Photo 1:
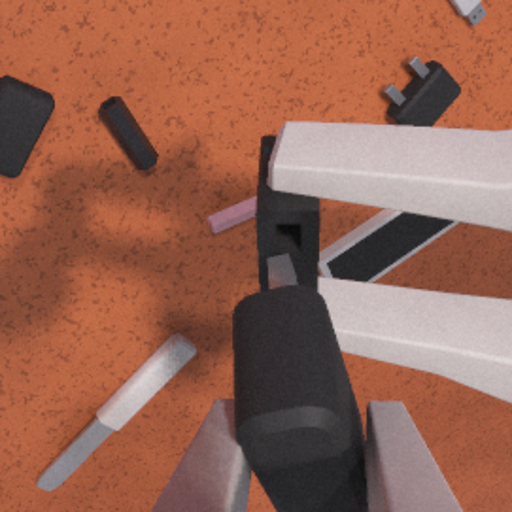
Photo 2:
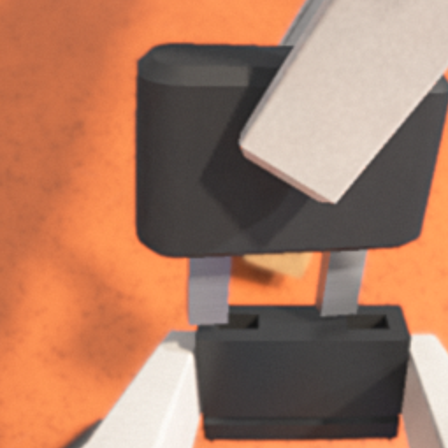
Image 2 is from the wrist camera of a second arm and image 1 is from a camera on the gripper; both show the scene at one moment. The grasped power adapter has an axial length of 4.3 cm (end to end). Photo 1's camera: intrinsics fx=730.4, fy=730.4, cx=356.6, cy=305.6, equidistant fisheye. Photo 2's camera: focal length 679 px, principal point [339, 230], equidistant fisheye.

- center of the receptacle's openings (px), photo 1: [288, 279]
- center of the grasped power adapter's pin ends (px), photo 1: [295, 305]
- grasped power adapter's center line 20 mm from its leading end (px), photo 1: [304, 385]
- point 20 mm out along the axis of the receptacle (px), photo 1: [288, 363]
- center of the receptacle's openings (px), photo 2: [303, 321]
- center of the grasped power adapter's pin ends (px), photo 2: [271, 314]
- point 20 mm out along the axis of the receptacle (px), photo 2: [306, 213]
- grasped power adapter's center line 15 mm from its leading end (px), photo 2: [280, 236]
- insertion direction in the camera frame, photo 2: [-0.05, 0.90, 0.43]
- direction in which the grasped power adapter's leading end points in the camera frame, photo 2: [-0.14, 0.87, 0.48]
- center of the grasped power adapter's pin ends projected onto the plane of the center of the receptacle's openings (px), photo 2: [271, 326]
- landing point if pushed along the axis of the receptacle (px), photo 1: [295, 297]
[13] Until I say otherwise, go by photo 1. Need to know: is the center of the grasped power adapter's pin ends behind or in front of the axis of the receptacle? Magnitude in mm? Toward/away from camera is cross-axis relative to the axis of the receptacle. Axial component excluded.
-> 5.2 mm behind
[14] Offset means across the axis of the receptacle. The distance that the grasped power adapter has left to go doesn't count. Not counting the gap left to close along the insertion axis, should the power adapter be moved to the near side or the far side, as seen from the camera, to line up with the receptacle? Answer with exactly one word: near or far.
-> near
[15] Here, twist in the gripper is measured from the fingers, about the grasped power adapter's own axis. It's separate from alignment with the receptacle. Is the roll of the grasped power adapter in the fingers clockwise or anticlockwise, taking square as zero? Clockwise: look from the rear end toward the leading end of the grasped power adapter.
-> anticlockwise
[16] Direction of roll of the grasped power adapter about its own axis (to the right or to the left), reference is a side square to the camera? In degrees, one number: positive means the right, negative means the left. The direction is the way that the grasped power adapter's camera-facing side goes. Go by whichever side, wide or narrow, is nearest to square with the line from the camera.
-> -9.8
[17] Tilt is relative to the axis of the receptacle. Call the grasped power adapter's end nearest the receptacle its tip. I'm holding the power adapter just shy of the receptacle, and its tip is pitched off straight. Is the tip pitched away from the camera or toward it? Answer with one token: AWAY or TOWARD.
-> AWAY
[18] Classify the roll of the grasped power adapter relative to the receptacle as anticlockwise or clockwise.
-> anticlockwise
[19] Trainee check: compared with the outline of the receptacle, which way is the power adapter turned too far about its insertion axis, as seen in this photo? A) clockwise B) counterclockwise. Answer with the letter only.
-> B
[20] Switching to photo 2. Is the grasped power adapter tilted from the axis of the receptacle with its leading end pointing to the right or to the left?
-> left
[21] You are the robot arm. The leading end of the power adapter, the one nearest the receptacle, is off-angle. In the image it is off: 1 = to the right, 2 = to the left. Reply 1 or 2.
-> 2
